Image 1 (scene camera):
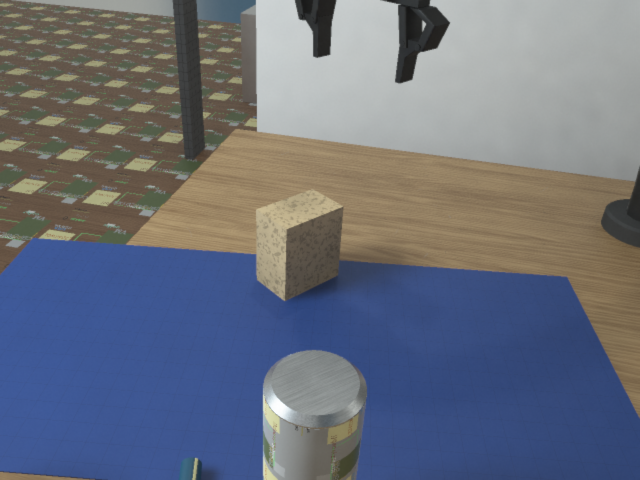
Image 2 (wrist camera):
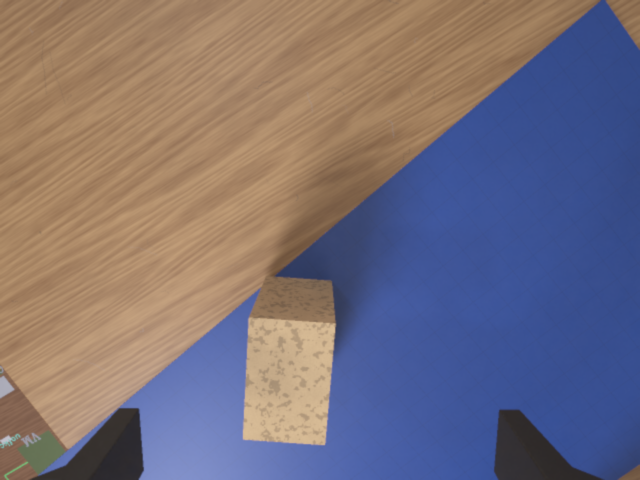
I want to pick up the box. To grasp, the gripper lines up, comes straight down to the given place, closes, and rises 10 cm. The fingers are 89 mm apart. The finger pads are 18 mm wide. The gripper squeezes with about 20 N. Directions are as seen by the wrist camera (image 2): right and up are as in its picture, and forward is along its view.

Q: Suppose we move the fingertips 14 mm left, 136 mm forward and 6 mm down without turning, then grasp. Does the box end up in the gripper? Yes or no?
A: Yes

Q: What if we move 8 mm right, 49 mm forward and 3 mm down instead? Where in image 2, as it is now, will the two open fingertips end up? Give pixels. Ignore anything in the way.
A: (215, 390) and (467, 391)

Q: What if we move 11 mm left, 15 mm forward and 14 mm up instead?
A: (120, 369) and (436, 370)

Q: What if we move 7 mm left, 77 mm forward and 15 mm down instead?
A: (195, 397) and (411, 398)
